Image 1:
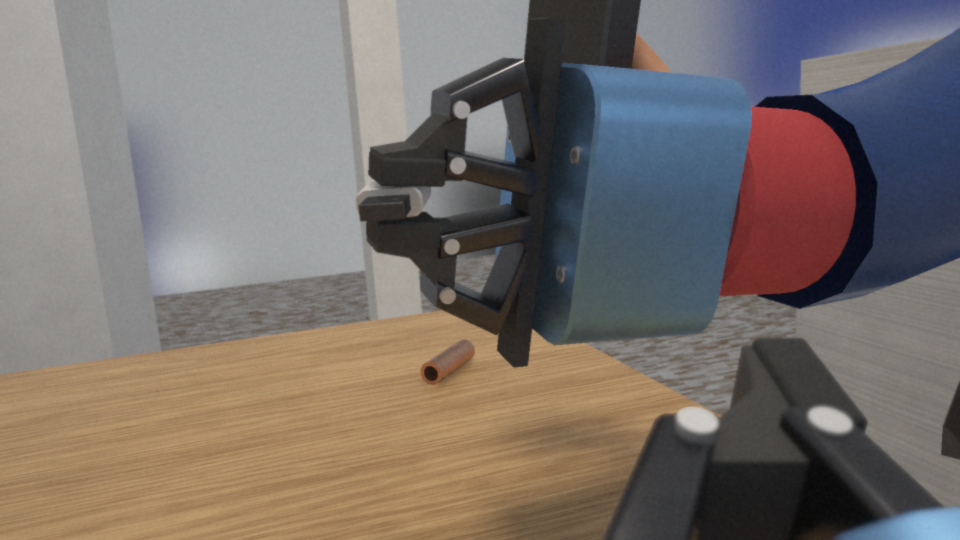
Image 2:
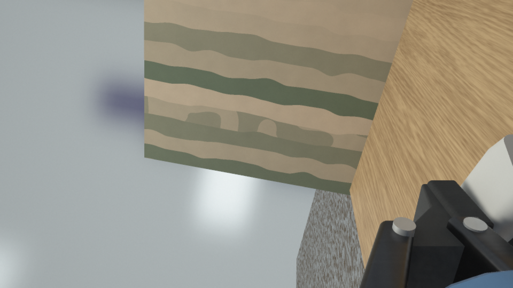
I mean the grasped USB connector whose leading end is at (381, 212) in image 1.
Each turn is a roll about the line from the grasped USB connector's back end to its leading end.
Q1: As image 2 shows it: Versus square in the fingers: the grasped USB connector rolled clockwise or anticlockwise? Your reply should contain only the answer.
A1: clockwise
